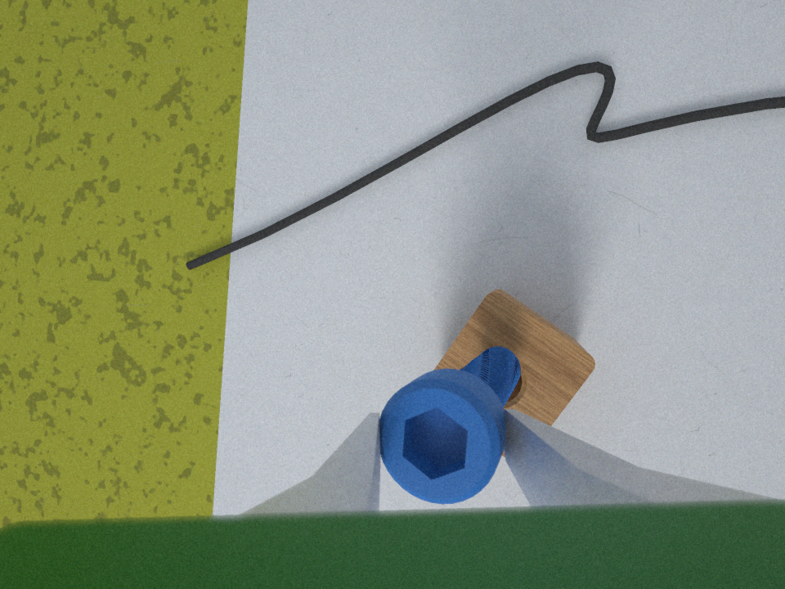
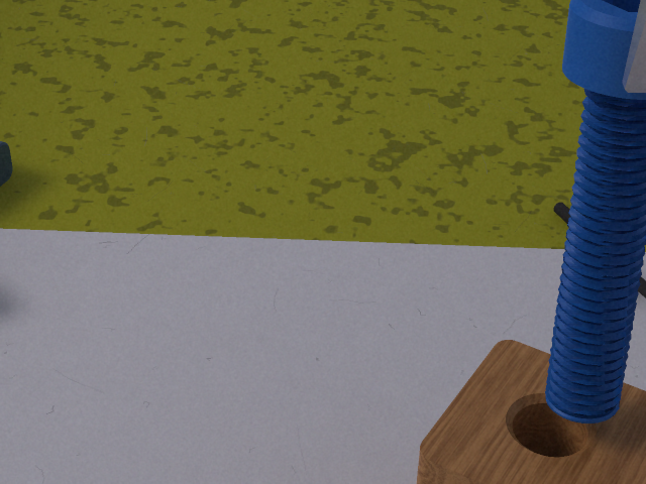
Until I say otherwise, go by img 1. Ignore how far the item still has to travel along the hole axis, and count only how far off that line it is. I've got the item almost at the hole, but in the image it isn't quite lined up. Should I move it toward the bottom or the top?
bottom

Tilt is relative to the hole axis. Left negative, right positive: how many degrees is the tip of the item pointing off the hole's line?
6°

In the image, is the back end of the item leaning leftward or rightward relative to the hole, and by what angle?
Leftward, 6°
